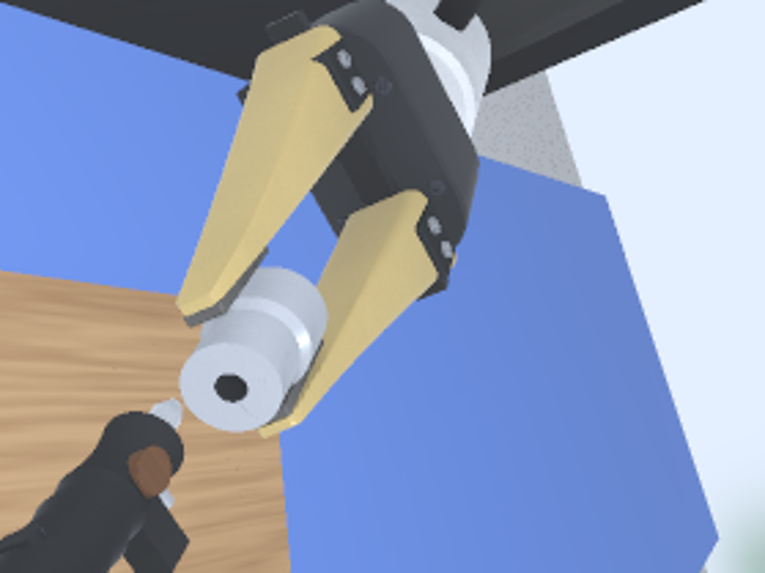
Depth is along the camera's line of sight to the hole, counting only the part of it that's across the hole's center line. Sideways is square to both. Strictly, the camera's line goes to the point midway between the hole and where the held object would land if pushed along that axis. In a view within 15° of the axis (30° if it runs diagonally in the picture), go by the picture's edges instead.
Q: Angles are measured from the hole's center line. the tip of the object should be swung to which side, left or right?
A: left
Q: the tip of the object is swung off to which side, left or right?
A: right
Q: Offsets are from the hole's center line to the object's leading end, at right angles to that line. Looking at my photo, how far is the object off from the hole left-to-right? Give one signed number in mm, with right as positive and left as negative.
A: -6.3 mm
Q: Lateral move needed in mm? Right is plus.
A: 6.3 mm
